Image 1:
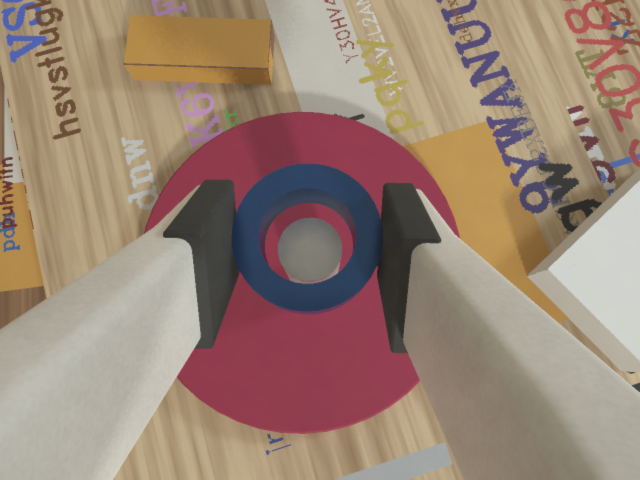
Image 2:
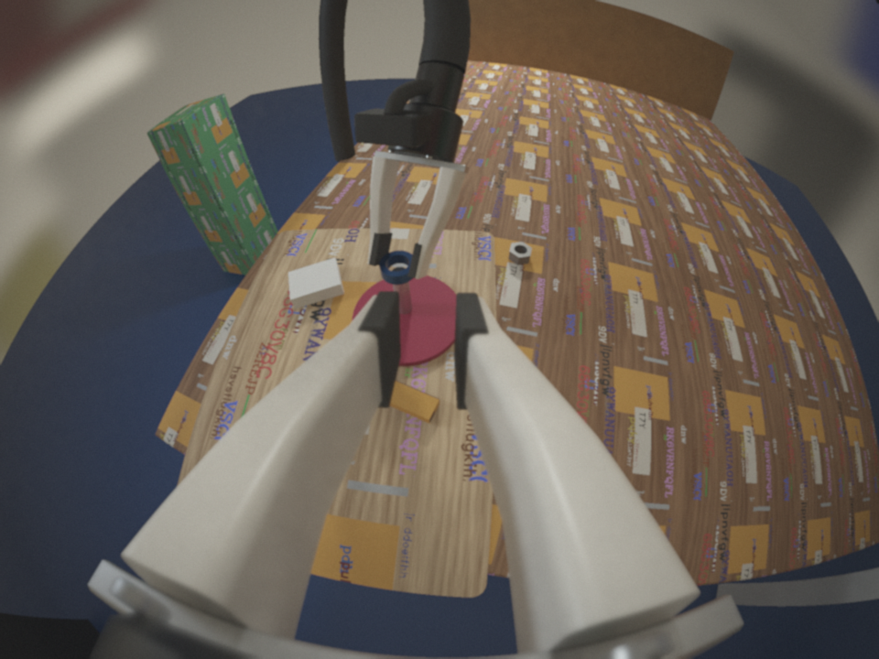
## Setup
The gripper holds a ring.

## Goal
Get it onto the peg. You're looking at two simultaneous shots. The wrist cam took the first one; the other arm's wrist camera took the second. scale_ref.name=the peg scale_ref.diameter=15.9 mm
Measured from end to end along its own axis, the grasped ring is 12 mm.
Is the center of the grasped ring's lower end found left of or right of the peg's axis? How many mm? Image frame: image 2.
0 mm
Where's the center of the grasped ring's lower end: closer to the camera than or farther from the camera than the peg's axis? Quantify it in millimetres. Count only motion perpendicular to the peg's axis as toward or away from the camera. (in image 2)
closer, 1 mm
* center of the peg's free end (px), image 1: [309, 248]
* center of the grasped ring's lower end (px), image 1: [308, 245]
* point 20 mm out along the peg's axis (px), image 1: [307, 230]
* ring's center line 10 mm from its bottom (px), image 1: [307, 236]
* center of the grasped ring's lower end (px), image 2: [398, 271]
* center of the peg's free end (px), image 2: [399, 272]
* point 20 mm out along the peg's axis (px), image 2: [396, 257]
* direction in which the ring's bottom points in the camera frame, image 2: [0.03, 0.55, 0.83]
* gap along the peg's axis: 2 mm
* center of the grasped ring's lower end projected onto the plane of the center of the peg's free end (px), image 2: [399, 273]
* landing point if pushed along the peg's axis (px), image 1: [309, 246]
